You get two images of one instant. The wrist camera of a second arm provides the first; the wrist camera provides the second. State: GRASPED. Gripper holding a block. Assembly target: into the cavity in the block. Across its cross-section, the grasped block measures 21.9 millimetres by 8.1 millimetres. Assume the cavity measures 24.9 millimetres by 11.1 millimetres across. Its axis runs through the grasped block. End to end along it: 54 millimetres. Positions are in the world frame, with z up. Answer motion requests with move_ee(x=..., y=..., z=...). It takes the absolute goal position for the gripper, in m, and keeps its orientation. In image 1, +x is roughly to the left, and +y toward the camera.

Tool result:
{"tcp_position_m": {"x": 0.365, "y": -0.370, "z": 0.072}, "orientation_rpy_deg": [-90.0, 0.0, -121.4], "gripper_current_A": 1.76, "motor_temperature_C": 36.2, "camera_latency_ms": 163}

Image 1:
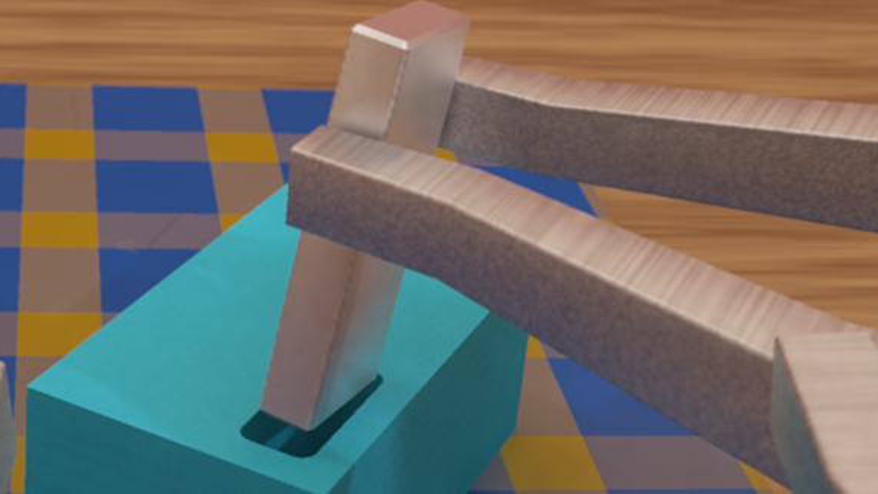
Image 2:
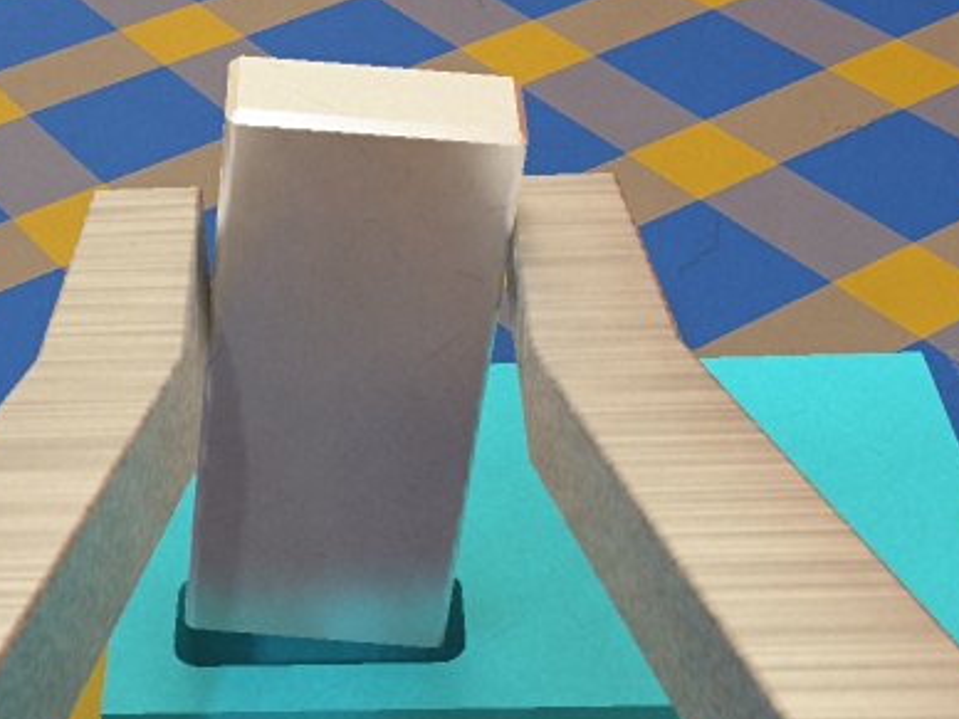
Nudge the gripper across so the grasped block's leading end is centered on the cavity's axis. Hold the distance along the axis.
move_ee(x=0.365, y=-0.371, z=0.072)
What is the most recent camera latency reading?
163 ms
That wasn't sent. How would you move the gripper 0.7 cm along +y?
move_ee(x=0.365, y=-0.363, z=0.072)
